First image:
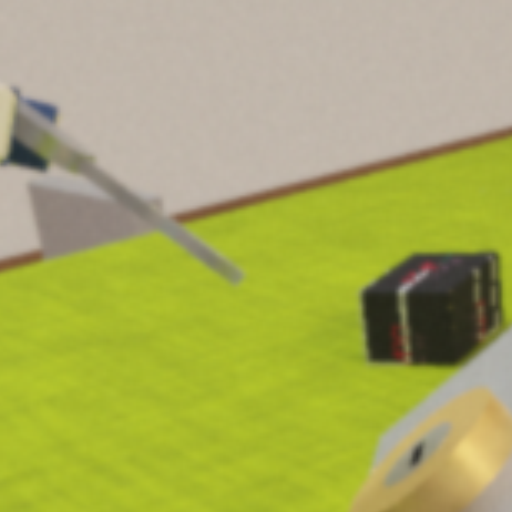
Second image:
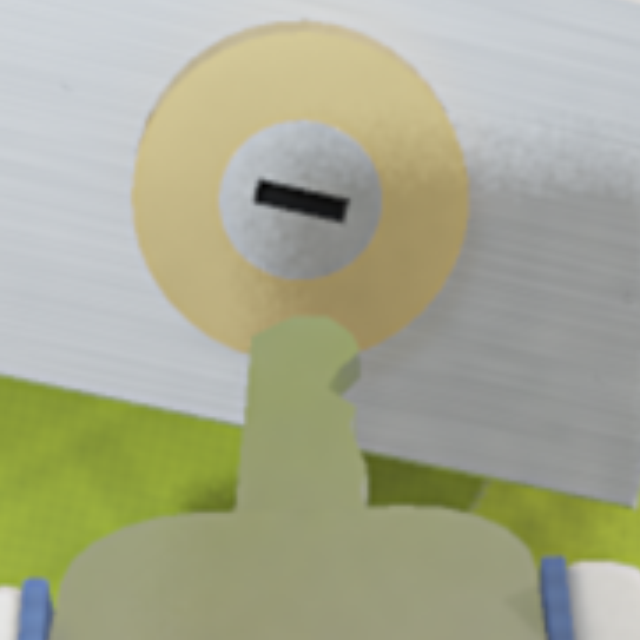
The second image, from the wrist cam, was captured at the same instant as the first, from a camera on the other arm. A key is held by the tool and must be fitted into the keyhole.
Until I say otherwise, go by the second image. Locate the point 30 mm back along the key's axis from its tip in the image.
(301,555)

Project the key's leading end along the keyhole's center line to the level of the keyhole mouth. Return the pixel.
(296,213)

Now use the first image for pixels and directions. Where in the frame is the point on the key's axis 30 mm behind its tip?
(68,154)

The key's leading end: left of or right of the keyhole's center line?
Left

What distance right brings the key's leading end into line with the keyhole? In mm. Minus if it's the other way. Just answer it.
1.0

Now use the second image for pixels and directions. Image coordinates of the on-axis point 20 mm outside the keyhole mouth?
(308,256)

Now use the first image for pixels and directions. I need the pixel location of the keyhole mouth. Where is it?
(417,454)

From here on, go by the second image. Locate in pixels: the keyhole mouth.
(301,201)

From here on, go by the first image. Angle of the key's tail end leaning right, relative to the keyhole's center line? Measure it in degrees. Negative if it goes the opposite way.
-10

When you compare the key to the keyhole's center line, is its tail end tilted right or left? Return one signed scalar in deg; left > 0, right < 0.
10

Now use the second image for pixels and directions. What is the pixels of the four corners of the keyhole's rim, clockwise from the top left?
(257,177), (350,198), (344,224), (251,203)

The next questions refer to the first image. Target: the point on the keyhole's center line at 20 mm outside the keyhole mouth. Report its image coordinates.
(326,359)

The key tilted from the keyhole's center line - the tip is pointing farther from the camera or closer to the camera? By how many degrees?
Closer, 4°

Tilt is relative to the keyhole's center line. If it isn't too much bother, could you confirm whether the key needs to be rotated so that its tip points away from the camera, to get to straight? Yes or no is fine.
Yes

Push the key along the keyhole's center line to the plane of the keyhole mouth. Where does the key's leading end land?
(411,458)

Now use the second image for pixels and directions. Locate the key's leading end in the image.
(309,329)

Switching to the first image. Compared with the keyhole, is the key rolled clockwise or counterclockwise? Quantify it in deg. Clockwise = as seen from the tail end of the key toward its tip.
Counterclockwise, 16°

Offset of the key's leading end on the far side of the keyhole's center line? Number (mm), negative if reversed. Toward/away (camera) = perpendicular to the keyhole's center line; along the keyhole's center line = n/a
0.5

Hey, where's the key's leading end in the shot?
(241,280)

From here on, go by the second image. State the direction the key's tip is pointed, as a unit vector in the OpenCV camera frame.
[-0.02, -0.45, 0.90]

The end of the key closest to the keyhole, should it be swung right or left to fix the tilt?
It should be swung left.

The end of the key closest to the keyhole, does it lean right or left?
It leans right.

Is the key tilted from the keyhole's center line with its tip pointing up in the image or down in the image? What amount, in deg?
Up, 10°

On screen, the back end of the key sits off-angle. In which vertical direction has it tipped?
Down
